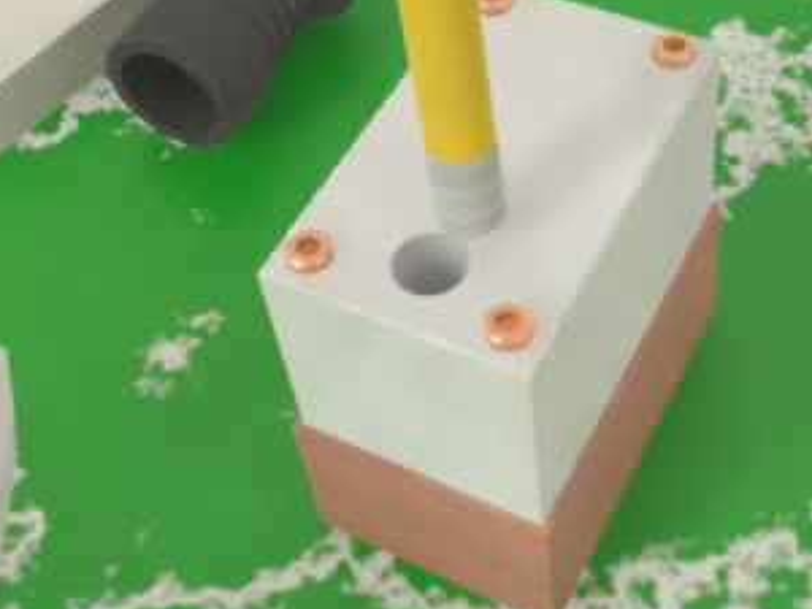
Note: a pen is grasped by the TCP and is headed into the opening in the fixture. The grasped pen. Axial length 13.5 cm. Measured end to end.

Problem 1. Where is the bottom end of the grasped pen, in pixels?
(472, 219)

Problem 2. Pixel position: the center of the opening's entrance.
(429, 263)

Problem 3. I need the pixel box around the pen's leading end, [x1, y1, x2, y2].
[445, 201, 500, 237]

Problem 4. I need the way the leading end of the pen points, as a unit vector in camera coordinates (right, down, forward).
[0.14, 0.78, 0.61]

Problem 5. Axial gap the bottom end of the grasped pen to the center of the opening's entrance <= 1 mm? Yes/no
no

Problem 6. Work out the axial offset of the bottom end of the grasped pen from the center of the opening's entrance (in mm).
4.3 mm

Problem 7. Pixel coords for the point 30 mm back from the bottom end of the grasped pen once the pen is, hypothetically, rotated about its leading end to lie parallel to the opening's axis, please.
(453, 60)

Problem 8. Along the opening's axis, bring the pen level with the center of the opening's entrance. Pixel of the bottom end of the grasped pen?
(475, 238)

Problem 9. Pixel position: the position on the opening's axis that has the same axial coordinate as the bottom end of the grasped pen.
(426, 244)

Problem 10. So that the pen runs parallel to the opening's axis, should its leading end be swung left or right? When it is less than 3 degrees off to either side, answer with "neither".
neither

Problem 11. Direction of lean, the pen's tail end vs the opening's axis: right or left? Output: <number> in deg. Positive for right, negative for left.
-1

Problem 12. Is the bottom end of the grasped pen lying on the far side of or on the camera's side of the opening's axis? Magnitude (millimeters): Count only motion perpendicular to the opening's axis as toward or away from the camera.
far side, 3.2 mm

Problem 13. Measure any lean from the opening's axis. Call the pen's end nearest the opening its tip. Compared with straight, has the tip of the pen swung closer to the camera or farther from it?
closer

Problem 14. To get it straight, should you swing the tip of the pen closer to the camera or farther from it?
farther
